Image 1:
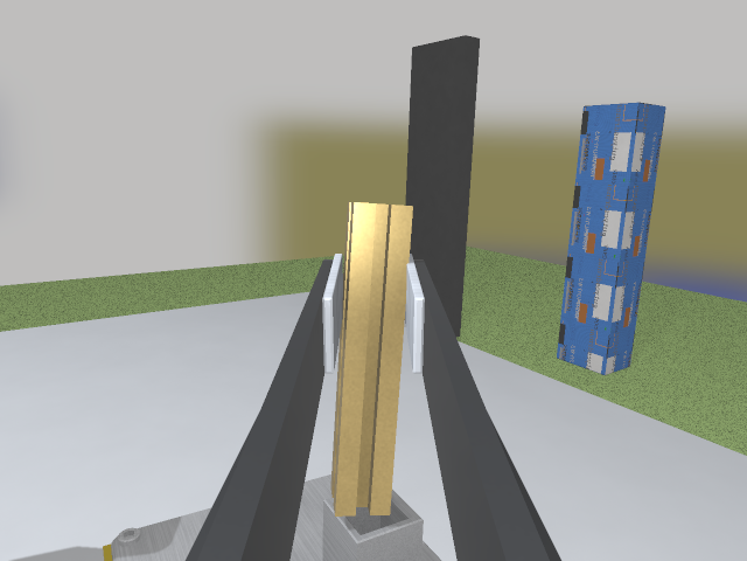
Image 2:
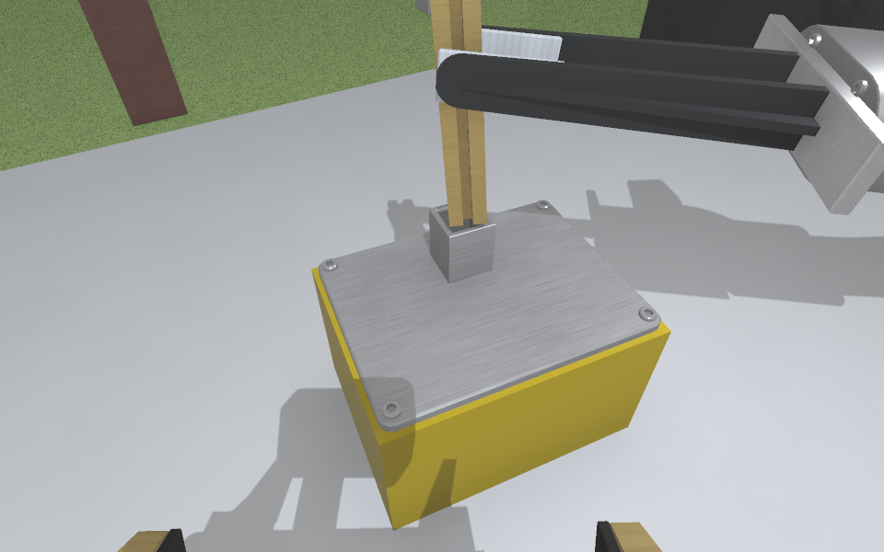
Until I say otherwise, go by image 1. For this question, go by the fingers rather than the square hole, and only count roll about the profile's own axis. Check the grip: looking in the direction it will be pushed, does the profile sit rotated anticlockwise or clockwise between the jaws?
It sits rotated anticlockwise between the jaws.
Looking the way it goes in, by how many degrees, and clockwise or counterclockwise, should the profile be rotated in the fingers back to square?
It should be rotated 9° clockwise back to square.
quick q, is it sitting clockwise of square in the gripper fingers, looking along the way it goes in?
no
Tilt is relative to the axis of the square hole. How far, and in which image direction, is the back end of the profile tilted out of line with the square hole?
2° to the right
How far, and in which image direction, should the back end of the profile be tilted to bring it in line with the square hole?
2° to the left
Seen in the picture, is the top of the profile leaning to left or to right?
right
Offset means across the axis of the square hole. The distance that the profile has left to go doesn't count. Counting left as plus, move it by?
-4 mm
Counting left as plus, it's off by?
4 mm
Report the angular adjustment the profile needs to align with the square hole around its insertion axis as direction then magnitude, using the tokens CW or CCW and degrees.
CCW 21
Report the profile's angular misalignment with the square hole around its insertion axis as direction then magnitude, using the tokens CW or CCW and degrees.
CW 21
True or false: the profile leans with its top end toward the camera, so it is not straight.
False
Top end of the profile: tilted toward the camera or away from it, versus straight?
Away
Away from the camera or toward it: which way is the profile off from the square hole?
toward
